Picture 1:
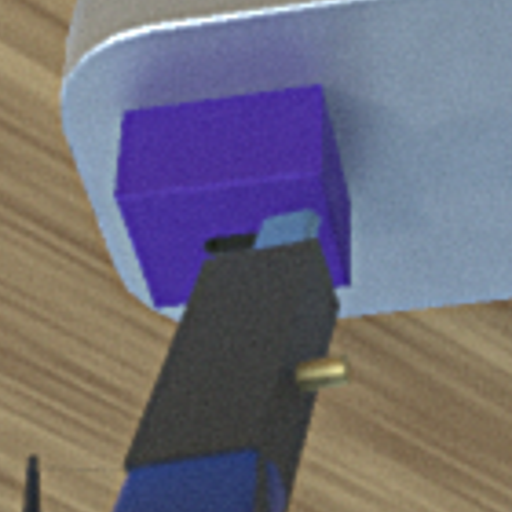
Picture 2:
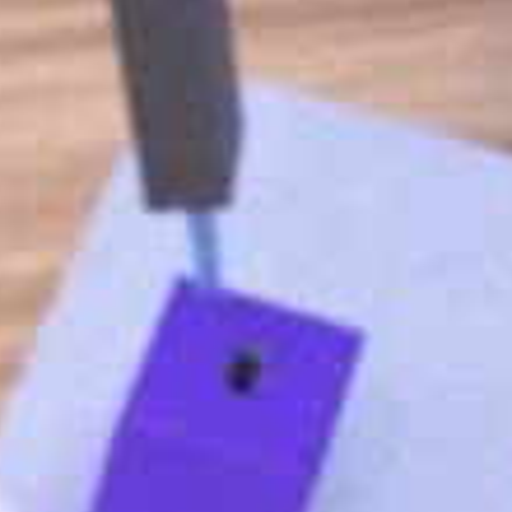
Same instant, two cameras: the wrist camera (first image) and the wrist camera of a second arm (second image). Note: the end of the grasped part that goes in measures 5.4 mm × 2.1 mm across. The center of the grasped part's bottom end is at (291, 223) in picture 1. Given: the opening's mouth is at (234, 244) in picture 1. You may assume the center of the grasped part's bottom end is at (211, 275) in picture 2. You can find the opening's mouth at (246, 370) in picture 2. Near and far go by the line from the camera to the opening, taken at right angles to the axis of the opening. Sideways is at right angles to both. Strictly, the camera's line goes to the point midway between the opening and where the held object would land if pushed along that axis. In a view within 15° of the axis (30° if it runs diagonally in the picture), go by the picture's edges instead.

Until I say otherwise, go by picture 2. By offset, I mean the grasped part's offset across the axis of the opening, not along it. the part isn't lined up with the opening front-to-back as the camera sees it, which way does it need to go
forward, toward the camera
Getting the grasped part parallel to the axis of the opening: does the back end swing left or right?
Right
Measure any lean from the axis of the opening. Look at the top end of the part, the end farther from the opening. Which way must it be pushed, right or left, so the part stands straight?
Right
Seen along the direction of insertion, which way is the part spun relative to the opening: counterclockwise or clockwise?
It's spun counterclockwise.
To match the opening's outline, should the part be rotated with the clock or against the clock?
with
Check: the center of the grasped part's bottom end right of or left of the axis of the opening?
Left
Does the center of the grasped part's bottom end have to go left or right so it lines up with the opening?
Right
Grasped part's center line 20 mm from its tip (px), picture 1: (254, 336)
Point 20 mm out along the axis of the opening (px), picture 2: (311, 177)
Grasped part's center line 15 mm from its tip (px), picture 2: (189, 129)
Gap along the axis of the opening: 3.1 mm
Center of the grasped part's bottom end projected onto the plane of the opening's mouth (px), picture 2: (203, 303)
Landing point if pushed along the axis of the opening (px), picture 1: (291, 199)
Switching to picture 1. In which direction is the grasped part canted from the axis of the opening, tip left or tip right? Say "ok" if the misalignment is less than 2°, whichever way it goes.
Right
